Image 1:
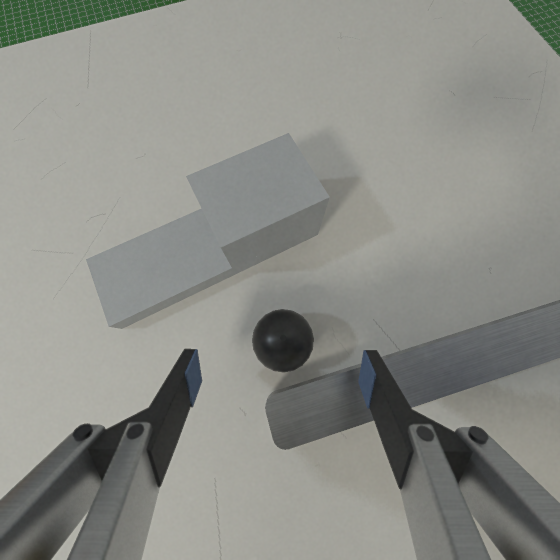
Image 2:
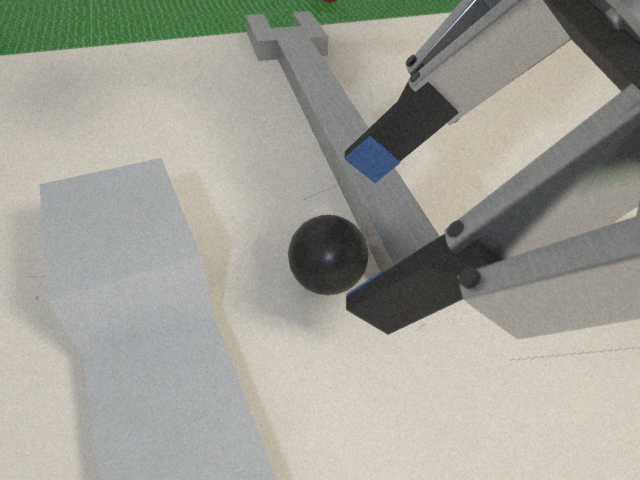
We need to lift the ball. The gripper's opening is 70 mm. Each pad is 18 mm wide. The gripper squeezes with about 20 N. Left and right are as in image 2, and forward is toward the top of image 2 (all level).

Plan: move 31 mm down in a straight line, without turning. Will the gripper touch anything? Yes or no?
Yes
